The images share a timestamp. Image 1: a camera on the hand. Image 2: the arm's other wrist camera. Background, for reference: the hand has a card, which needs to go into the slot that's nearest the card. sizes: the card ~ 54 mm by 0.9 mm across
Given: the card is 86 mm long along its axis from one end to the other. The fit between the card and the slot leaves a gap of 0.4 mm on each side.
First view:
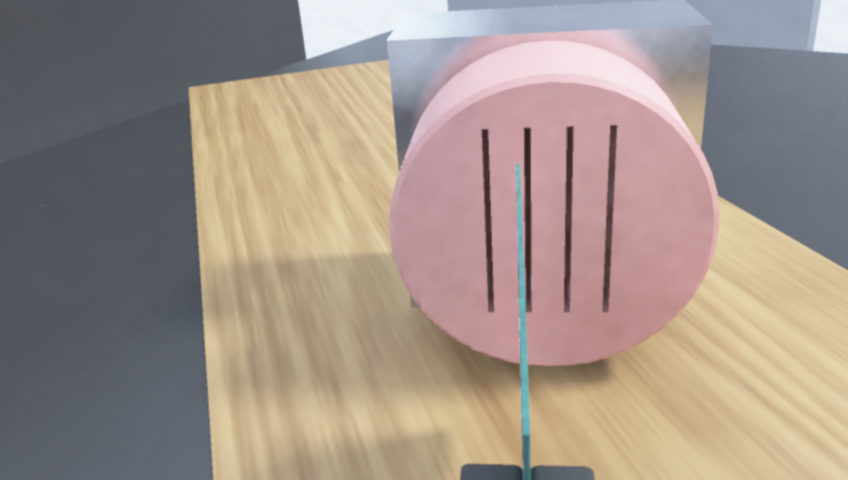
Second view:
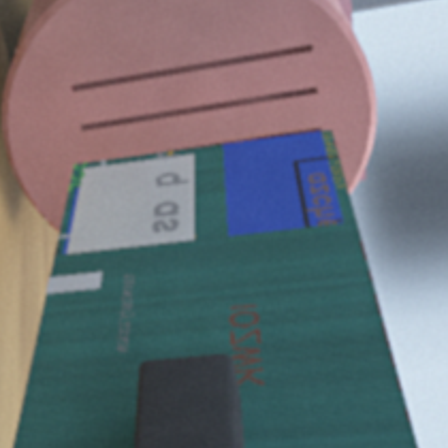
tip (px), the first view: (519, 264)
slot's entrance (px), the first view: (528, 225)
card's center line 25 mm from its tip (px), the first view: (521, 325)
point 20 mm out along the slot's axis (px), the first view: (529, 261)
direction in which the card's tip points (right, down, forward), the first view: [0.10, -0.49, 0.87]
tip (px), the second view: (199, 148)
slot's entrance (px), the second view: (196, 109)
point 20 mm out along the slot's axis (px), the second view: (201, 153)
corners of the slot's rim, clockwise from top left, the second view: (83, 124), (314, 87), (314, 94), (85, 130)
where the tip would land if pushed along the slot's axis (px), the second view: (194, 101)
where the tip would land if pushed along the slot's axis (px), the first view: (519, 226)
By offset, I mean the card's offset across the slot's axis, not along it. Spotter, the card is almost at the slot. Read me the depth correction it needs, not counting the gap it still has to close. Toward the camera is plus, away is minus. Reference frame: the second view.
-2.3 mm
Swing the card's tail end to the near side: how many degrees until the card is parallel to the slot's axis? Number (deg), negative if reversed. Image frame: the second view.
1
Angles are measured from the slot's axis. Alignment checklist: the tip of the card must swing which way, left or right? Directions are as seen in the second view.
left
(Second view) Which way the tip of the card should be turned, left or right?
It should be turned to the left.
